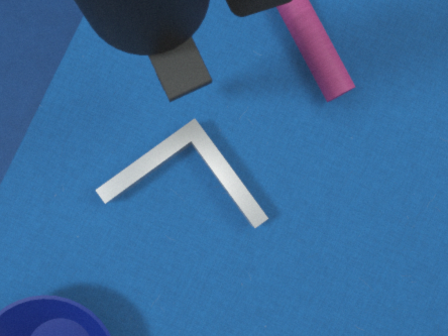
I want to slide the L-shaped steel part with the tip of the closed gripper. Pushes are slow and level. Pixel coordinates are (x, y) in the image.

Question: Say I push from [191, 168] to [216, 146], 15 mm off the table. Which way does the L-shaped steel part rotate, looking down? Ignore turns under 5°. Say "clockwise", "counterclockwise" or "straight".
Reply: straight
